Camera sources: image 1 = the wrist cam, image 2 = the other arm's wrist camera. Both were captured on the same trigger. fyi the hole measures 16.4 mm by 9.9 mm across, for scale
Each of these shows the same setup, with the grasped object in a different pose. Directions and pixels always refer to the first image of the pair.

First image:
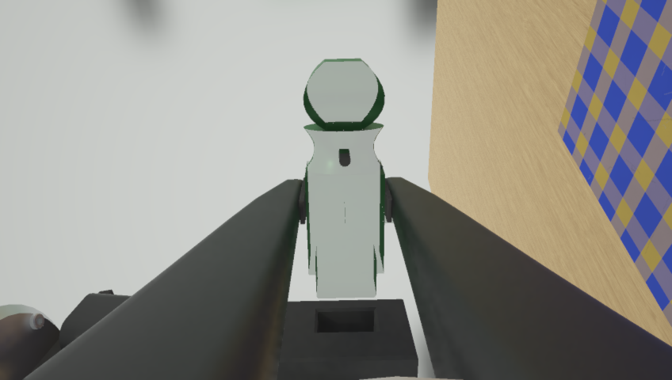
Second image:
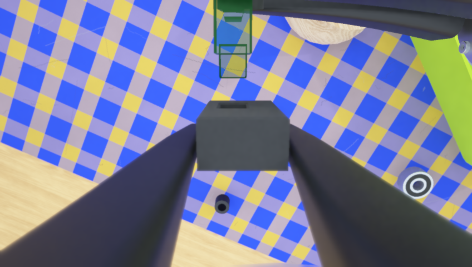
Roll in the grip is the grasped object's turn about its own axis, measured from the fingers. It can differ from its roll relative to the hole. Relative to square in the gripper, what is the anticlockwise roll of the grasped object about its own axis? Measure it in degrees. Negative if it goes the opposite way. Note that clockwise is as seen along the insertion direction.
0.0
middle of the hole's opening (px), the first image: [346, 319]
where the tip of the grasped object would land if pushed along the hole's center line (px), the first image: [346, 319]
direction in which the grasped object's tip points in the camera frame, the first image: [0.02, 0.94, 0.35]
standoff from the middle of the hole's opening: 10.0 mm

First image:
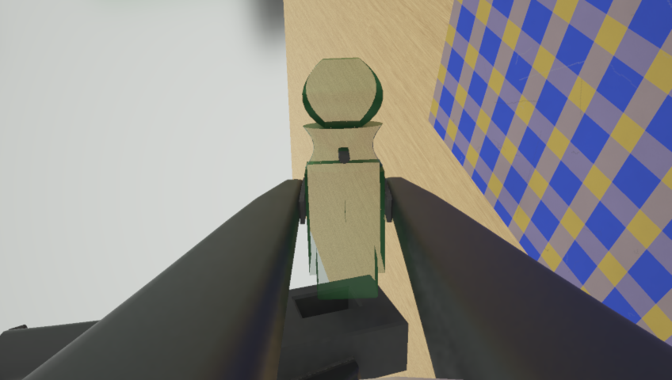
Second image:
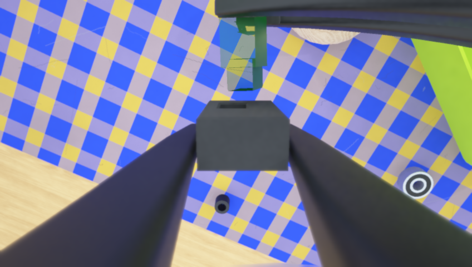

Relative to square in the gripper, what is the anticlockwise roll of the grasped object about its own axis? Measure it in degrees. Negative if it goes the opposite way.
0.2
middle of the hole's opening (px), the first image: [326, 301]
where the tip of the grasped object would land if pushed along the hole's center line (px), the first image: [347, 307]
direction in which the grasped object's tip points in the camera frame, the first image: [0.03, 0.95, 0.31]
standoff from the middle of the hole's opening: 5.4 mm

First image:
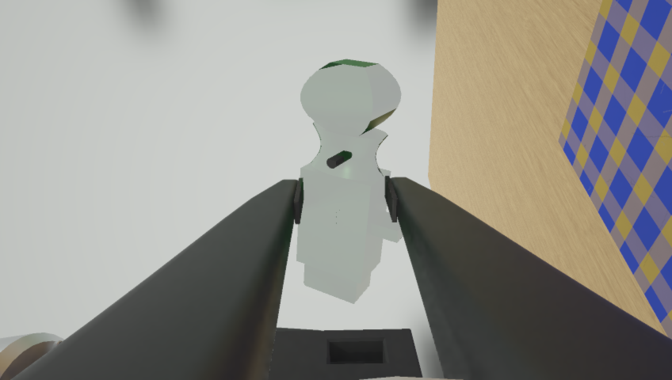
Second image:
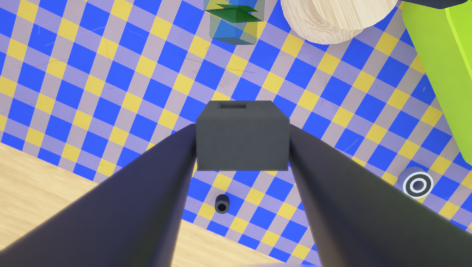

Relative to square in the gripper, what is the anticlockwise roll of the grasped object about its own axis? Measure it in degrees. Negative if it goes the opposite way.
-28.5
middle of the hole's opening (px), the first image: [356, 350]
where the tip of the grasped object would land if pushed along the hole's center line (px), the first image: [338, 351]
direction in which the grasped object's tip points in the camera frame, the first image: [-0.07, 0.91, 0.40]
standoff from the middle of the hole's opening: 22.2 mm

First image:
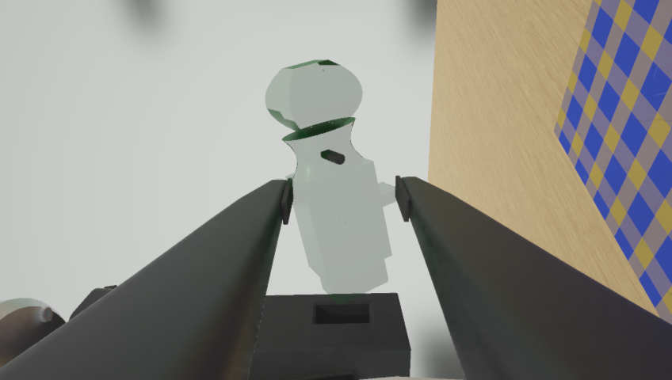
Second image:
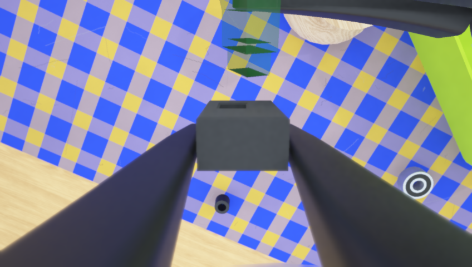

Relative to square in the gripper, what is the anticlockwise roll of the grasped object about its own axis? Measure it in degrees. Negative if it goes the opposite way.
26.5
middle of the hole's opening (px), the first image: [342, 311]
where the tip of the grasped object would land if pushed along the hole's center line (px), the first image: [356, 322]
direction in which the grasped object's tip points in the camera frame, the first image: [0.21, 0.91, 0.35]
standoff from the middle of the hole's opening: 11.9 mm

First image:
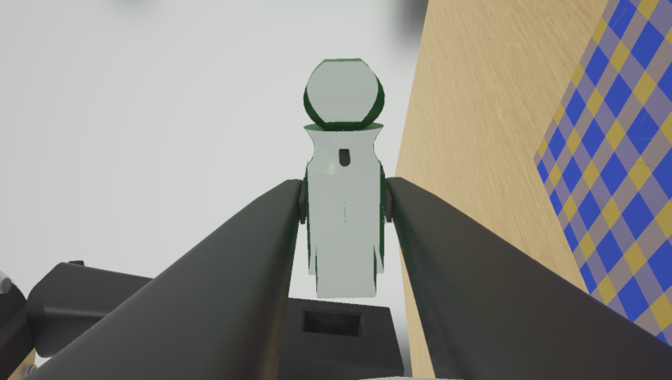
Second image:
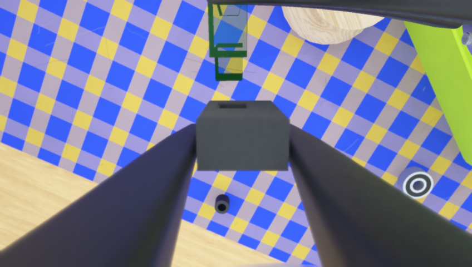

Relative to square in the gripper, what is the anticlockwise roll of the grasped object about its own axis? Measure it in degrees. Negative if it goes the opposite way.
0.0
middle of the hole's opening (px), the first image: [333, 321]
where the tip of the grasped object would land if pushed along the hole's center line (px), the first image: [340, 319]
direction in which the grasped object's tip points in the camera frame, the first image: [0.02, 0.94, 0.35]
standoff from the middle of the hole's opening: 10.2 mm

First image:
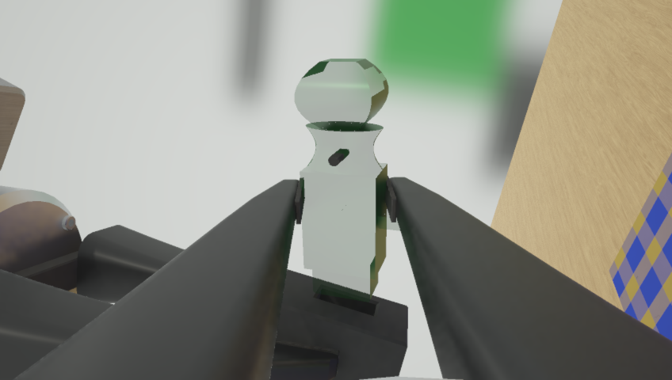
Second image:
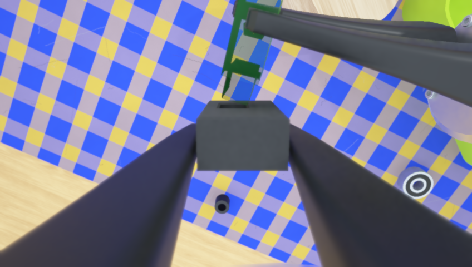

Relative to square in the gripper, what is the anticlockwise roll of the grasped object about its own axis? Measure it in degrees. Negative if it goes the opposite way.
-19.0
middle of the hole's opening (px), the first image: [347, 299]
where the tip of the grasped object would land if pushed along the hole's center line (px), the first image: [343, 300]
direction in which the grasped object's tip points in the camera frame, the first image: [0.02, 0.94, 0.35]
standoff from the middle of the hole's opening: 3.6 mm
